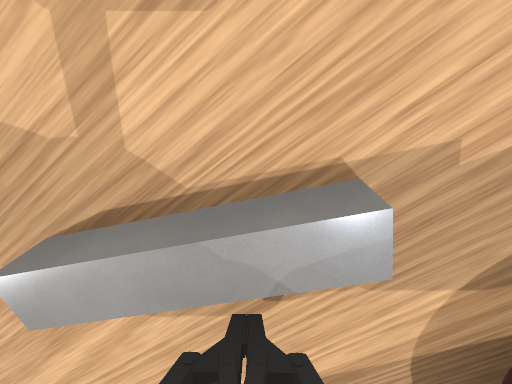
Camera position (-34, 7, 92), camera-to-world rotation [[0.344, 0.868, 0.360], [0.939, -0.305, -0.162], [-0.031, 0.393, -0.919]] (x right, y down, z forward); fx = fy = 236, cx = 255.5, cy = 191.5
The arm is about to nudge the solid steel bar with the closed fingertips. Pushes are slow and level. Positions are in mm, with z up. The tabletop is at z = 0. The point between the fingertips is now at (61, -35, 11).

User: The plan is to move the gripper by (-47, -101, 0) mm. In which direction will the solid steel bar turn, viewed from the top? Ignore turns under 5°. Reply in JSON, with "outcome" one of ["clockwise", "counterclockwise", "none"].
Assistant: {"outcome": "none"}

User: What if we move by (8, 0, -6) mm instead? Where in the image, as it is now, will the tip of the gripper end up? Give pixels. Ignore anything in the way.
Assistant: (253, 321)

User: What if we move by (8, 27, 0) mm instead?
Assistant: (305, 319)
